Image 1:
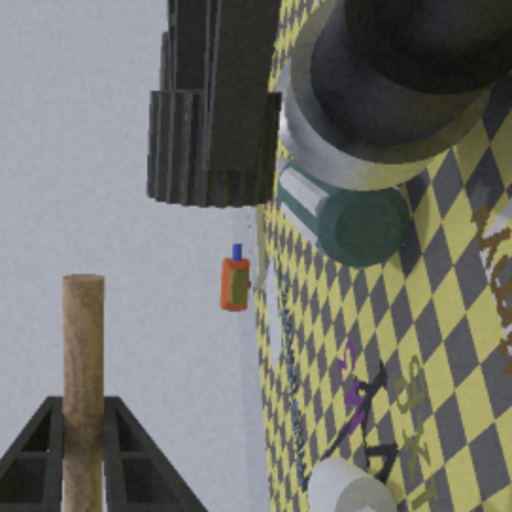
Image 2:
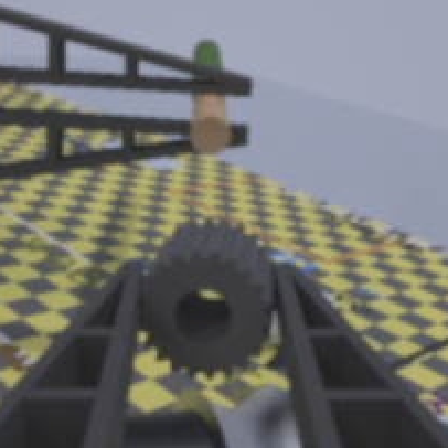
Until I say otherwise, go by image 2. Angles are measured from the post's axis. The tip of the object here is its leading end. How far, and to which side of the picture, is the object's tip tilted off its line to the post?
7° to the right
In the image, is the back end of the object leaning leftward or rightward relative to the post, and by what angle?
Leftward, 7°
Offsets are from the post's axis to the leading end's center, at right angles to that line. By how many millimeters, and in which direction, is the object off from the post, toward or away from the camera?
24 mm away from the camera
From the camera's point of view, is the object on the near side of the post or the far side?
The far side.
